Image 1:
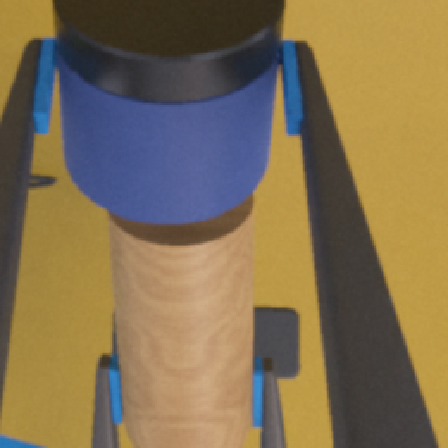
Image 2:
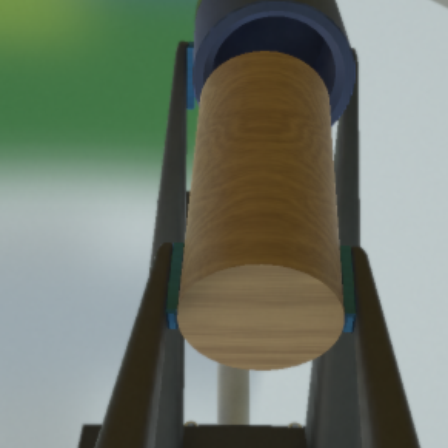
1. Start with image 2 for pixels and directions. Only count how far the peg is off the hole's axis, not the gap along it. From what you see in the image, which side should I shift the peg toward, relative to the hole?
The right
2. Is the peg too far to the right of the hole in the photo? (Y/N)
N
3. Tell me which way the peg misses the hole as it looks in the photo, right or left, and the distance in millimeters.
Left, 3 millimeters
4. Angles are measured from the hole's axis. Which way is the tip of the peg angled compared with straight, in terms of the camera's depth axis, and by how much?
Toward the camera, 9°
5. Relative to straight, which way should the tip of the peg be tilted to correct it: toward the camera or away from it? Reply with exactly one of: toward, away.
away
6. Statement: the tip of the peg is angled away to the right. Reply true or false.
true
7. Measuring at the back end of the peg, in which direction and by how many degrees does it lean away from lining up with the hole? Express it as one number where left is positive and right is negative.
+5°
